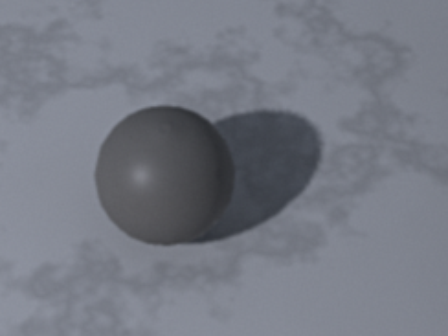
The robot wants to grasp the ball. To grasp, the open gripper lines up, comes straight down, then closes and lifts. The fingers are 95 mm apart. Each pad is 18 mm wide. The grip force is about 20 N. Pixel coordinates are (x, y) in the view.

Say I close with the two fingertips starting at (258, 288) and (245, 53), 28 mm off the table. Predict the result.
A finger catches its edge, and pushes it aside.
